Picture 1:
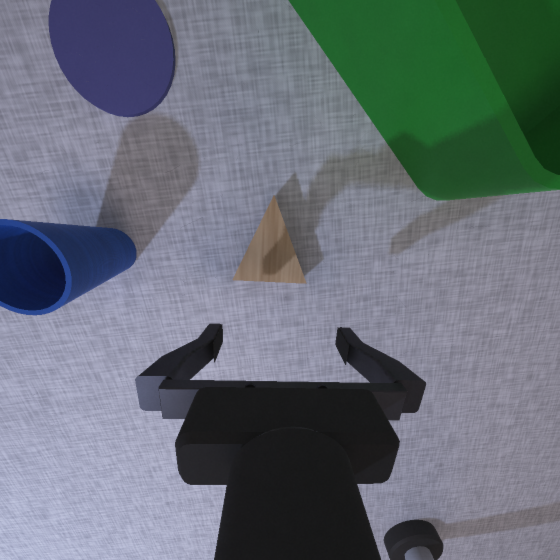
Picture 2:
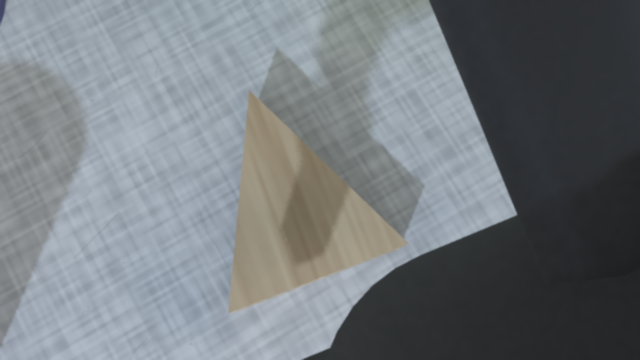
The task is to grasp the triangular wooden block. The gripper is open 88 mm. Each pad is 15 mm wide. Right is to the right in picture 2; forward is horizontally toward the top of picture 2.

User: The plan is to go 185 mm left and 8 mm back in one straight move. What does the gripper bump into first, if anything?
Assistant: The cup
